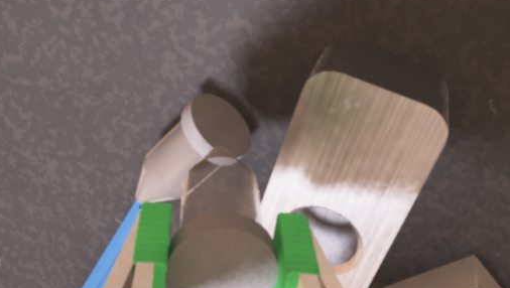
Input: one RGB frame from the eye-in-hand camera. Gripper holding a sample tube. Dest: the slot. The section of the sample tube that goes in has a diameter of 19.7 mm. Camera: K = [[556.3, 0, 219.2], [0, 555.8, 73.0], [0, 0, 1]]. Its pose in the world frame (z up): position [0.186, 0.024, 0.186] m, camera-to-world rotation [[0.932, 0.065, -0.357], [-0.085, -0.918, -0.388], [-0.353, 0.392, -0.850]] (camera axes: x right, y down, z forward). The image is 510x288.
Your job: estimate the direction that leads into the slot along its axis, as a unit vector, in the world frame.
[0.00, 0.00, -1.00]
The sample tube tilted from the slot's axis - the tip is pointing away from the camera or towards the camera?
away
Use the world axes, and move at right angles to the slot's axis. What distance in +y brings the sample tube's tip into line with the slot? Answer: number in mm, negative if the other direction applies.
-27.9
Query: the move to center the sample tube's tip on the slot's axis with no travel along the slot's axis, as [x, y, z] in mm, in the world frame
[28.2, -27.9, 0.0]
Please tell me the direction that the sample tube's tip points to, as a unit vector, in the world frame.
[-0.37, 0.01, -0.93]
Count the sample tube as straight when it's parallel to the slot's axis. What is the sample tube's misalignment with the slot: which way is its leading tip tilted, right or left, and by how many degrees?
Left, 20 degrees
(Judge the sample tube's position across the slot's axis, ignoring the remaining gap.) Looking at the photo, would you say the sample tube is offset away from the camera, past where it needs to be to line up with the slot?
No
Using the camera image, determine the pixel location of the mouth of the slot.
(319, 241)
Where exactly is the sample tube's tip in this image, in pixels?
(219, 153)
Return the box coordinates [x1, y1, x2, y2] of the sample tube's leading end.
[211, 145, 227, 160]
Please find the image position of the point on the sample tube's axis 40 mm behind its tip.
(221, 248)
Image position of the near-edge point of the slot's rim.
(334, 216)
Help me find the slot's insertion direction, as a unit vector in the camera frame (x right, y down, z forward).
[0.35, -0.39, 0.85]
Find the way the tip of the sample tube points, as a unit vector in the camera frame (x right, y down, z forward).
[-0.01, -0.40, 0.92]
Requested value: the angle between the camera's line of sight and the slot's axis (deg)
41°
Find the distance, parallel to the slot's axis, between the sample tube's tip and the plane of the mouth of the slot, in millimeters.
2.6 mm
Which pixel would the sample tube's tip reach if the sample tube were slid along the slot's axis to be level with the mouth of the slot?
(222, 148)
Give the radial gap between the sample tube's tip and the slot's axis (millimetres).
39.6 mm
